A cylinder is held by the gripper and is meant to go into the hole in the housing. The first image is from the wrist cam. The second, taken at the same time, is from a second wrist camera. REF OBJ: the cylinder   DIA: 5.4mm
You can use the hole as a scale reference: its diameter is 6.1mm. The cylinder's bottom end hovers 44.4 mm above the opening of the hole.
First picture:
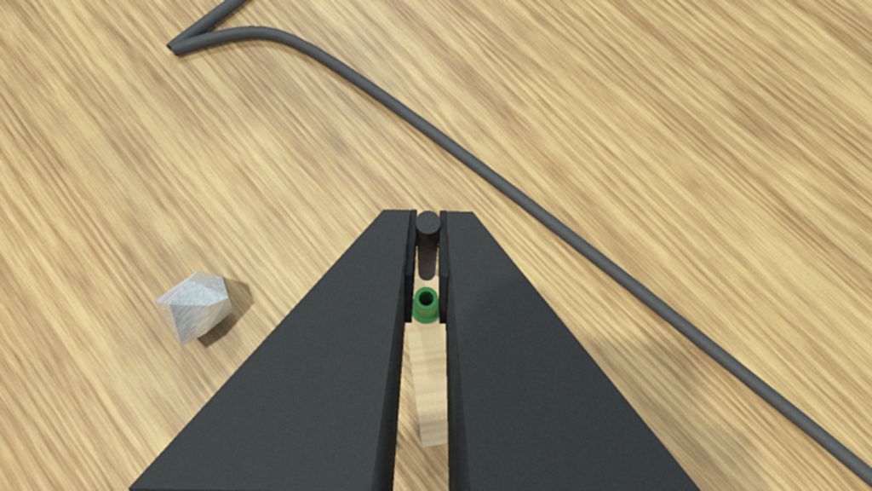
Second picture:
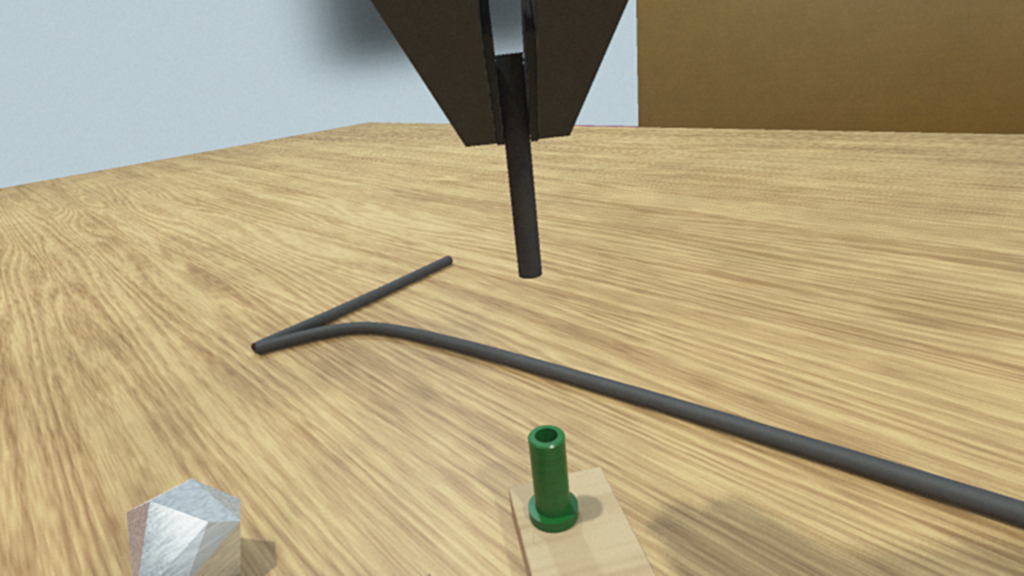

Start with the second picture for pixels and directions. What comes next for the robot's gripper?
It's lined up and straight, so guide it straight in.

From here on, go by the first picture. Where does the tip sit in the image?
(426, 272)

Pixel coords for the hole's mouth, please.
(426, 298)

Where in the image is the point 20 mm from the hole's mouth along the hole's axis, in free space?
(426, 288)

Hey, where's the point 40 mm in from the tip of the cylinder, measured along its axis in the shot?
(427, 231)

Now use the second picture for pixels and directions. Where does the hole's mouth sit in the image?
(546, 435)

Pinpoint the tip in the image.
(530, 274)

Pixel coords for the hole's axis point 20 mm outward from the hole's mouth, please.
(539, 367)

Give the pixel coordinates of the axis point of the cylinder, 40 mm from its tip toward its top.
(512, 89)

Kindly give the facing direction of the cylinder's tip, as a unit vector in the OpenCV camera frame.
[0.10, 0.92, 0.38]

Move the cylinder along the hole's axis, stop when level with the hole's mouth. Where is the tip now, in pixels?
(546, 435)

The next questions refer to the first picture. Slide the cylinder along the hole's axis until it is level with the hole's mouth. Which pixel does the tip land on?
(426, 298)

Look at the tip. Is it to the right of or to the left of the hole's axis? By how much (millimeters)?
0.0 mm
